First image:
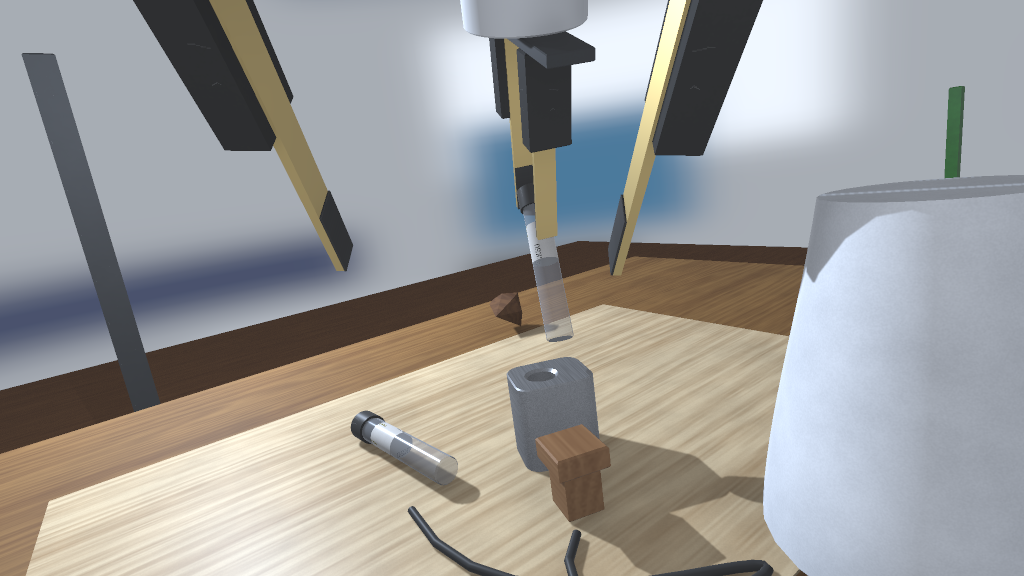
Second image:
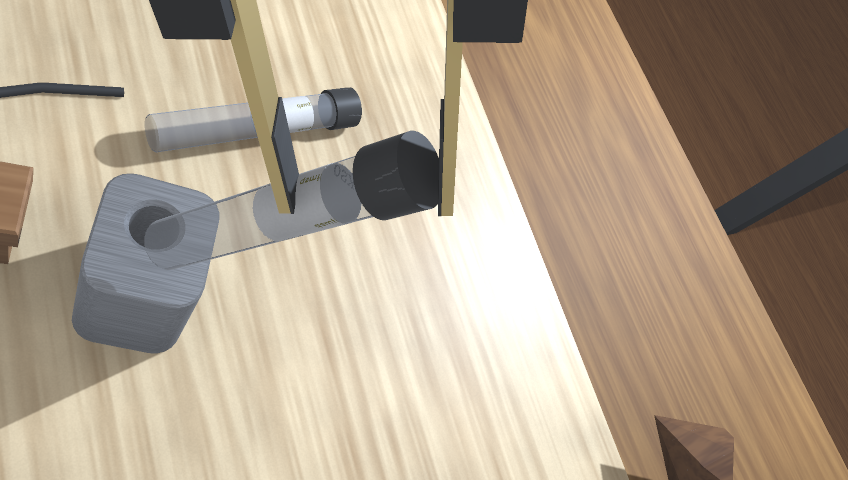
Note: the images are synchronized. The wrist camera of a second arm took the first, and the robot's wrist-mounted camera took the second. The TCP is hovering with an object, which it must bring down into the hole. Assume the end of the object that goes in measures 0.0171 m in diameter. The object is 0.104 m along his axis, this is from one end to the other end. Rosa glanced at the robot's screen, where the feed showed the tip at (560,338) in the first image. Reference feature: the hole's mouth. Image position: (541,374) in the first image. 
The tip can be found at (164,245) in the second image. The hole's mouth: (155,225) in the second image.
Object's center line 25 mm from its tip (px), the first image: (553,300)
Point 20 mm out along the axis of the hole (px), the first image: (537,343)
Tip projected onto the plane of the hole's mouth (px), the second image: (156,267)
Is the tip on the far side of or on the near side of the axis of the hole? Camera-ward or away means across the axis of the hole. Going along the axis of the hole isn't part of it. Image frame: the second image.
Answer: Near side
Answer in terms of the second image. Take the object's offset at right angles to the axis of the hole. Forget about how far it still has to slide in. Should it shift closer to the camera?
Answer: No
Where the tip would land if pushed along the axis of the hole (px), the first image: (563,367)
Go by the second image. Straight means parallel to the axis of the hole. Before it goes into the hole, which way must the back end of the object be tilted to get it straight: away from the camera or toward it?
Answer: The back end must be tilted 2° away from the camera.
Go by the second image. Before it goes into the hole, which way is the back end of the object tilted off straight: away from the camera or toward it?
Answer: The back end is tilted 2° toward the camera.
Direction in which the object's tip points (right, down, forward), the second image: [-0.81, 0.19, 0.56]
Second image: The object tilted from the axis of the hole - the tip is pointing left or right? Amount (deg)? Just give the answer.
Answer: 30 degrees left
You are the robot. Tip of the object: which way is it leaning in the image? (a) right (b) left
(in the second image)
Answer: b
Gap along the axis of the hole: 18.7 mm
